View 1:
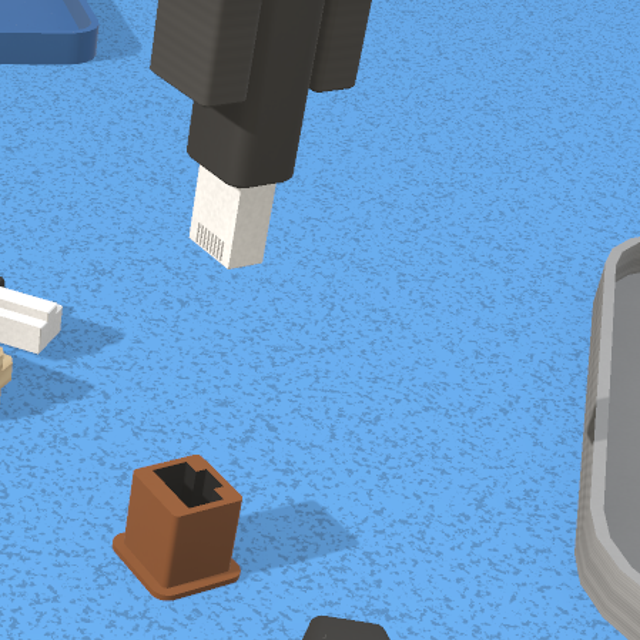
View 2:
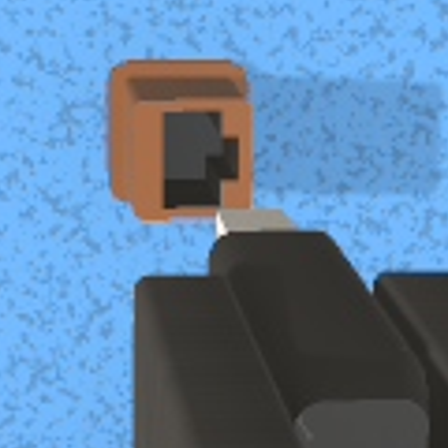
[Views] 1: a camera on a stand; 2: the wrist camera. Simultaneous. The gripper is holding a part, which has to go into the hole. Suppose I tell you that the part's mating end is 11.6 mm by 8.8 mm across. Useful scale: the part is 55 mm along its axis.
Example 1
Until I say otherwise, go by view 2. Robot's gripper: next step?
It's lined up and straight, so slide it straight in.
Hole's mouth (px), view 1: (187, 484)
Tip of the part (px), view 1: (225, 251)
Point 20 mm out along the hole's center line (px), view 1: (202, 390)
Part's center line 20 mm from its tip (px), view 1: (243, 136)
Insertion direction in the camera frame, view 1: [-0.07, 0.84, 0.53]
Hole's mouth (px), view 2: (192, 159)
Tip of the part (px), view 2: (247, 265)
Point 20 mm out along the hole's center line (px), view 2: (213, 199)
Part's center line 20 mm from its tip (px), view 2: (280, 328)
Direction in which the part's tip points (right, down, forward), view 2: [0.01, -0.35, 0.94]
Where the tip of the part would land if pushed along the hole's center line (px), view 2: (192, 159)
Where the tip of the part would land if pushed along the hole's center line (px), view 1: (187, 484)
